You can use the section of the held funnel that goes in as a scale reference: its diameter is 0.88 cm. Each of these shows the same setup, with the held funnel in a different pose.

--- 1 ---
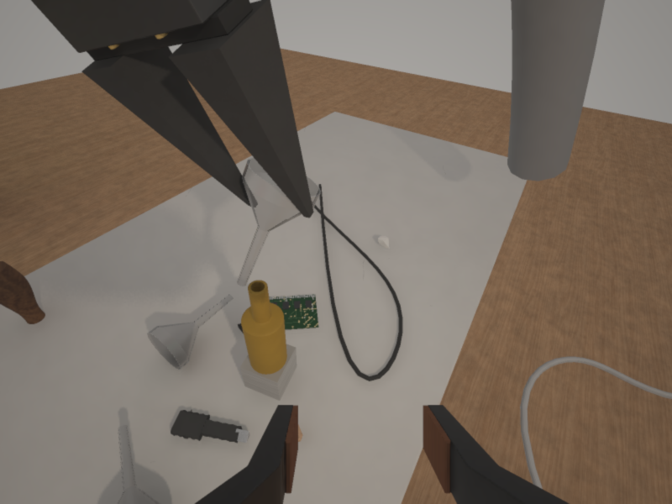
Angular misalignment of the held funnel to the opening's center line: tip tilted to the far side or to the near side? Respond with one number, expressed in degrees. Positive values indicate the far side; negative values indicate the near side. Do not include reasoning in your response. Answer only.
-5
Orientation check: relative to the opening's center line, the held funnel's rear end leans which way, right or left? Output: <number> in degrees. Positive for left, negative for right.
-26
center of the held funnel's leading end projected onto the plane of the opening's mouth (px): [242, 287]
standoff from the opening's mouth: 5 mm

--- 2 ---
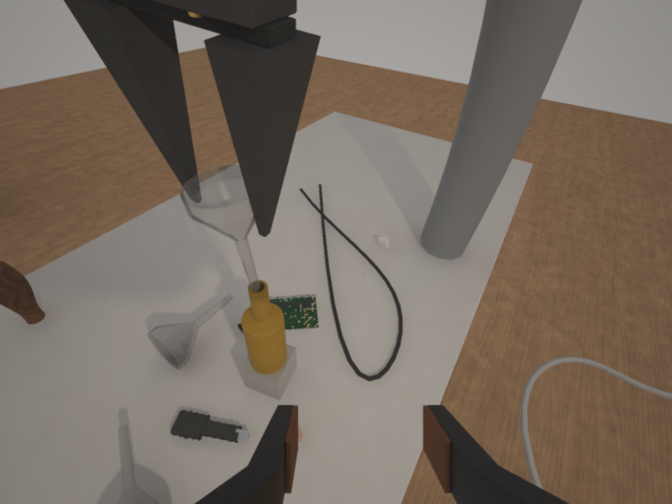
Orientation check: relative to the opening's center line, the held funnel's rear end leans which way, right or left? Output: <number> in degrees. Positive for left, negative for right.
5
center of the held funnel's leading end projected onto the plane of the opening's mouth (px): [255, 288]
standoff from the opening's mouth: 0 mm

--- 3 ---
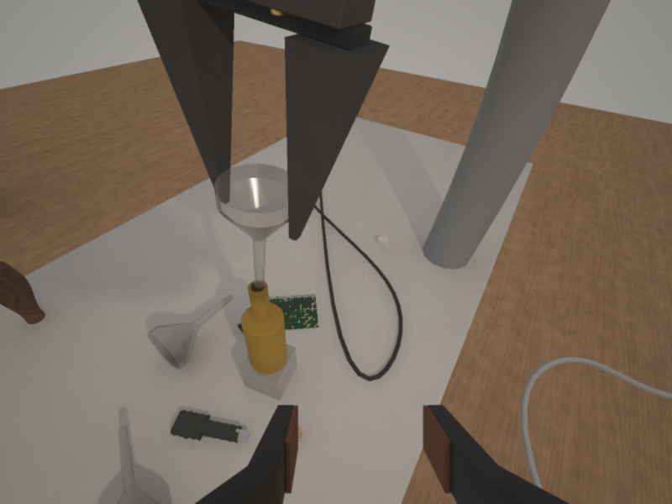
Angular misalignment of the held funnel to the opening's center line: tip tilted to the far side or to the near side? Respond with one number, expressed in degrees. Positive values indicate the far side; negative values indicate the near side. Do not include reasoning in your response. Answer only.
5
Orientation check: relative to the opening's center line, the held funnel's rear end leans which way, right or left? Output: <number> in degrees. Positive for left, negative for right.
-5
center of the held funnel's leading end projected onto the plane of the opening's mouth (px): [259, 285]
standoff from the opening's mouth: 1 mm

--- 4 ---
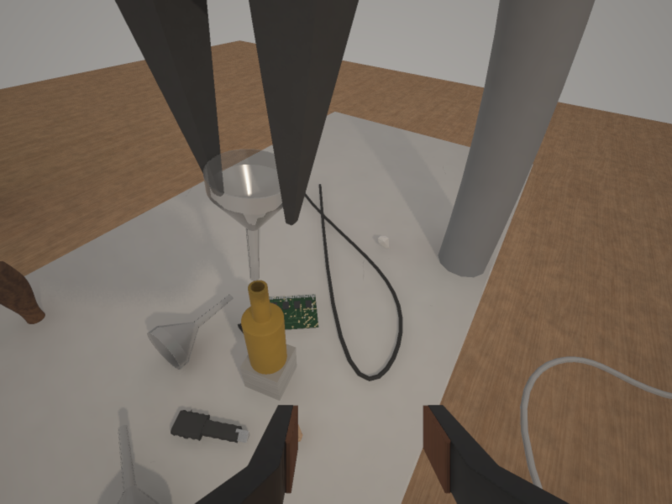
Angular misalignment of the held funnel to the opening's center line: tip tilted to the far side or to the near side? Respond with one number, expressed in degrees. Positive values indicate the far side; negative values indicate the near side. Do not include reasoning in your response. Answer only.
5
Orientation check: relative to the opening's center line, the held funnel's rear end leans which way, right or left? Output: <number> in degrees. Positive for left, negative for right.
-4
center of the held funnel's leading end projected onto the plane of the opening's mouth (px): [256, 287]
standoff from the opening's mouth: 11 mm

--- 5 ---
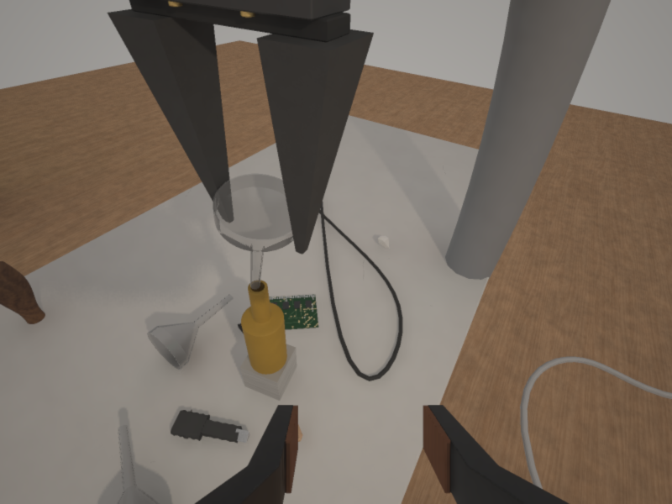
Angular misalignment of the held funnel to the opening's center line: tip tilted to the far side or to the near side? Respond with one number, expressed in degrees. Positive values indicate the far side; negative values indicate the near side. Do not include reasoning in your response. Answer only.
14
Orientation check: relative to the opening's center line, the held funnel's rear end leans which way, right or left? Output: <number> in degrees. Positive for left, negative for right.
-6
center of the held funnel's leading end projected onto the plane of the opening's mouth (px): [255, 286]
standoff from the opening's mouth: 1 mm

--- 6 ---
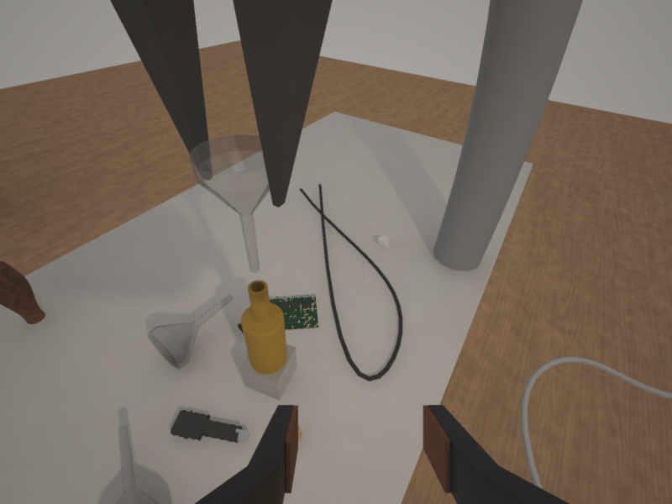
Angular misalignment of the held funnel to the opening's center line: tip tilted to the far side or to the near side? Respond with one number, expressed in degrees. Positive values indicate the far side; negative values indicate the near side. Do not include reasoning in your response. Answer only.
0
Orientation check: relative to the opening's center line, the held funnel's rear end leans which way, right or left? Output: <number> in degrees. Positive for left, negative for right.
0
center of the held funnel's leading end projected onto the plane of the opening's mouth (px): [257, 286]
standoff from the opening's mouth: 19 mm

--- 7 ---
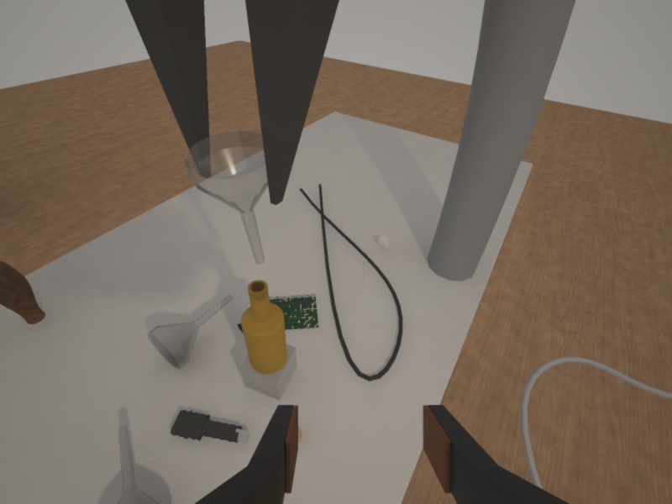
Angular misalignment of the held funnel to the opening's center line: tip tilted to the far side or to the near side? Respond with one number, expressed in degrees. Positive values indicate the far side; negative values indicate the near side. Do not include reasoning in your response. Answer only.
5
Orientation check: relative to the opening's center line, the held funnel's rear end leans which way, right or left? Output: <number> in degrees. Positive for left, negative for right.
5
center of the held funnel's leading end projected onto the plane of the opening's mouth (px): [262, 279]
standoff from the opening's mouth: 20 mm

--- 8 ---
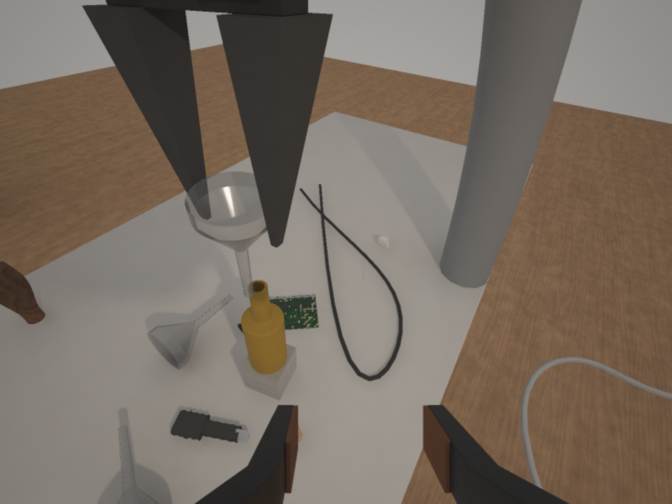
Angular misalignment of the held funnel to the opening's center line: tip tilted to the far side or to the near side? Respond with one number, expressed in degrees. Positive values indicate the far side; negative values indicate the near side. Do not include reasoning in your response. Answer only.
5
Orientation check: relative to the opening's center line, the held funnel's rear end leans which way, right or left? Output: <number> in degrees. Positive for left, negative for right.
-1
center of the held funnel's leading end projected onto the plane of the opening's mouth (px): [249, 295]
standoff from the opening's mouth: 1 mm
